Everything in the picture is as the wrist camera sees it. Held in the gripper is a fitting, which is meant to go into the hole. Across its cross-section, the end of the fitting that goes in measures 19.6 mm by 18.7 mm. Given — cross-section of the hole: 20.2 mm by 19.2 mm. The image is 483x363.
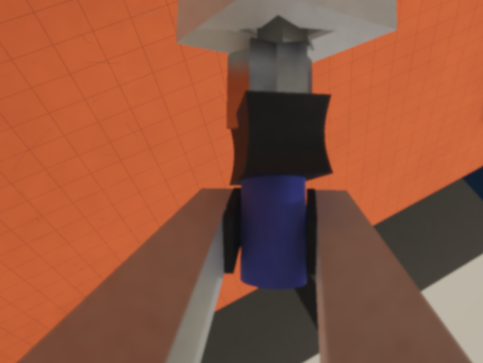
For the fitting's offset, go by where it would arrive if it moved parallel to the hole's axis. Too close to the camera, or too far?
Too far.

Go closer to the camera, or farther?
Closer.

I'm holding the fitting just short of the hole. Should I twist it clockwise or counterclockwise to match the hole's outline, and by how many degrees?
Clockwise, 23 degrees.

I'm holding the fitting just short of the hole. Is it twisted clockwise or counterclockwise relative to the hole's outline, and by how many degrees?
Counterclockwise, 23 degrees.

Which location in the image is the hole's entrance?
(281,36)

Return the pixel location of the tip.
(272,51)

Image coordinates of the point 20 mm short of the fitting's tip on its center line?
(272,139)

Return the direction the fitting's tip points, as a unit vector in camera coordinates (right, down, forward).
[-0.01, -0.99, 0.17]

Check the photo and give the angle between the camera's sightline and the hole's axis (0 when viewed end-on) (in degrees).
70°

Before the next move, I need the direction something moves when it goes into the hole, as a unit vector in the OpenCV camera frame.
[0.01, -0.99, 0.15]

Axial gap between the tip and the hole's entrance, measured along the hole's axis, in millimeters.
2 mm

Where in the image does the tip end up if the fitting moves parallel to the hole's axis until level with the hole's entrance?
(272,43)
